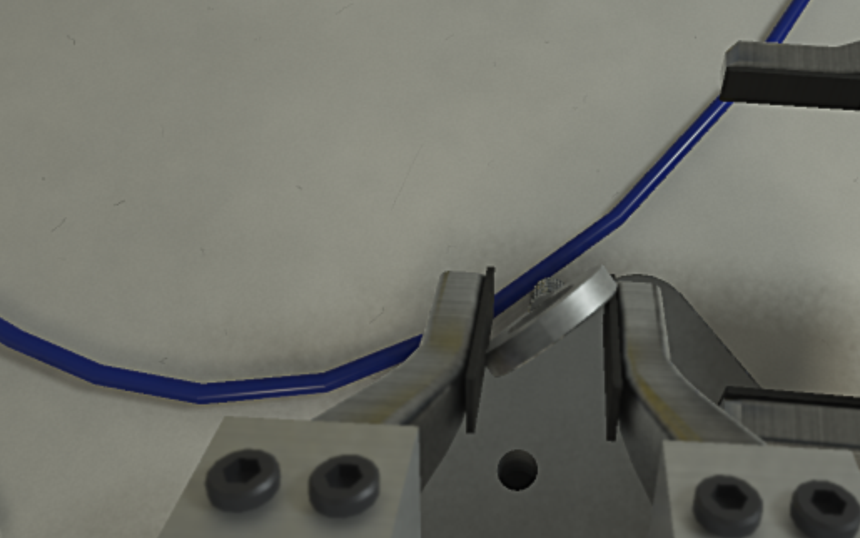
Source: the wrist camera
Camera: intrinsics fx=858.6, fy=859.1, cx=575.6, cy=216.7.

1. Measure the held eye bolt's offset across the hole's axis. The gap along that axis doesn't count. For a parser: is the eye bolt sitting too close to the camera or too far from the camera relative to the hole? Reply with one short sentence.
It is too far from the camera.
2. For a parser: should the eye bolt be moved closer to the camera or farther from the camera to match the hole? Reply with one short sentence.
It should be moved closer to the camera.
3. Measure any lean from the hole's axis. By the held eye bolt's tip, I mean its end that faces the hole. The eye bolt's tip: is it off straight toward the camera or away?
Away, by 29°.
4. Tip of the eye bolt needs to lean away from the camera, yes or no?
No
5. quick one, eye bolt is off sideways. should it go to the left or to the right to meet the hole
to the left
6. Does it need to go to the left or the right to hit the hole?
left
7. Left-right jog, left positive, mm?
5 mm
